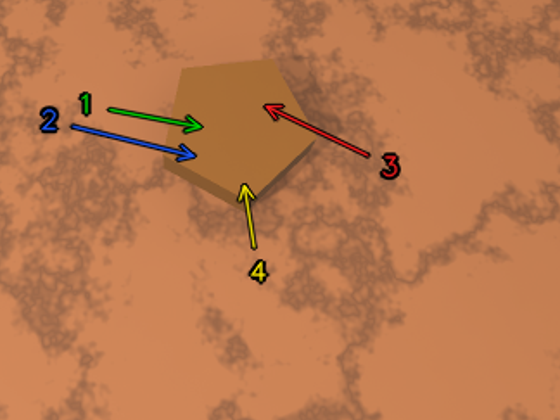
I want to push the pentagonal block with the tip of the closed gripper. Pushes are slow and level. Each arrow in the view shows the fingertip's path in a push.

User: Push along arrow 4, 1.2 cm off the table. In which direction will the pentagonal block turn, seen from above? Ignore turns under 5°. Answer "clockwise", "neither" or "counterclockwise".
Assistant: neither

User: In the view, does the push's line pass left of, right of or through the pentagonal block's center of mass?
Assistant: Through it

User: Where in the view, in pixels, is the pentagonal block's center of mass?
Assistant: (234, 130)

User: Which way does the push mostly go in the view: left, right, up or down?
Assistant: up
